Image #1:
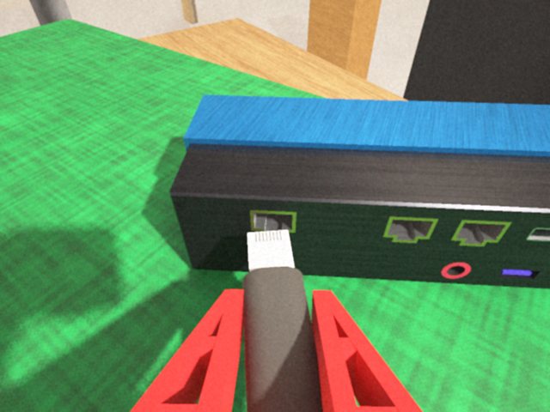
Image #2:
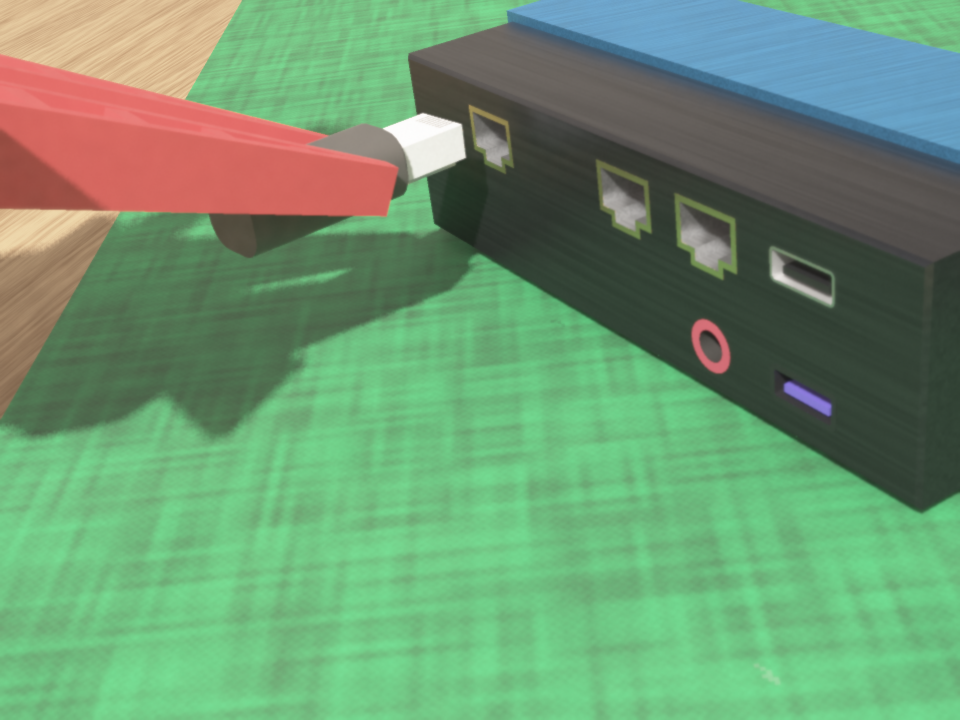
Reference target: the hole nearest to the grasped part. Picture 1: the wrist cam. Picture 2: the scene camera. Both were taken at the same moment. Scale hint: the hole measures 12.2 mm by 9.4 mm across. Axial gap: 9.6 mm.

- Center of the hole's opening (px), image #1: (273, 221)
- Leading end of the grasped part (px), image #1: (267, 238)
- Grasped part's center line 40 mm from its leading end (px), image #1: (283, 381)
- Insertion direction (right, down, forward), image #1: [0.07, -0.70, 0.71]
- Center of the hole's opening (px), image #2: (491, 135)
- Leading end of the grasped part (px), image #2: (444, 135)
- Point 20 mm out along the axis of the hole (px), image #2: (402, 166)
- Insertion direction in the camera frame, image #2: [0.84, -0.36, 0.40]
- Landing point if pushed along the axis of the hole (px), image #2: (486, 120)
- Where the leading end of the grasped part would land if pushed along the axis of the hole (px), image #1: (270, 215)
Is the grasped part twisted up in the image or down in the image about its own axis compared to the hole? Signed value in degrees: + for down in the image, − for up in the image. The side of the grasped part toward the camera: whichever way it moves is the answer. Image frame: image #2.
0
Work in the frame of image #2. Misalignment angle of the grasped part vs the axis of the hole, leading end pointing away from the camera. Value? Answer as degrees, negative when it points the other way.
+9
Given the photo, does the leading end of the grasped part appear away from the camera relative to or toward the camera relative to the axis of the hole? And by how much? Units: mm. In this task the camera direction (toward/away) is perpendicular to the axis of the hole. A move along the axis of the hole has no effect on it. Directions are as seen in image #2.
Toward, 0.3 mm
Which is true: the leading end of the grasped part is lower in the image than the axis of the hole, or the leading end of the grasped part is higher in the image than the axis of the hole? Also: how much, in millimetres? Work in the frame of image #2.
Higher, 3.0 mm
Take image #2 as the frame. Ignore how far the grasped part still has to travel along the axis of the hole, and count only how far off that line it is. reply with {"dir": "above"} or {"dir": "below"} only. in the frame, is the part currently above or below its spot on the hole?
{"dir": "above"}
